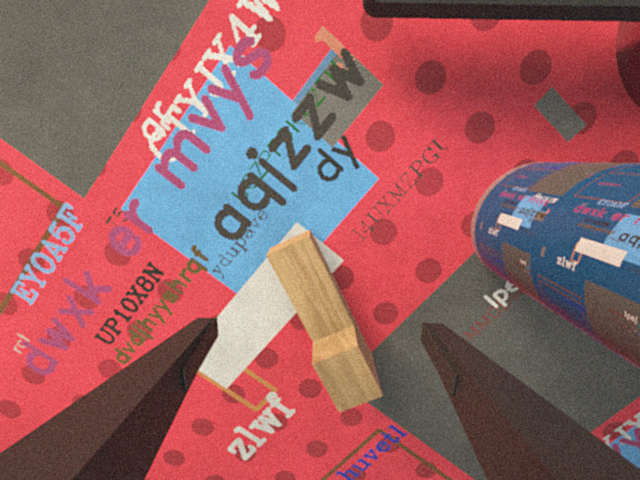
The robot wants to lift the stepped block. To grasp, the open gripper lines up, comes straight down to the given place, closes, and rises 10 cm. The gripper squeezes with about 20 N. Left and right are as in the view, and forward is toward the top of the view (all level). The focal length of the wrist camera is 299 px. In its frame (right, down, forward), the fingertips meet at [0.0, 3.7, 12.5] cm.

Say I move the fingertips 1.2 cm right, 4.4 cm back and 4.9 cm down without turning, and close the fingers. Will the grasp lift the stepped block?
Yes

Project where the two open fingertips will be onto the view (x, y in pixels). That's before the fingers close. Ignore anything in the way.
[270, 346] and [409, 350]
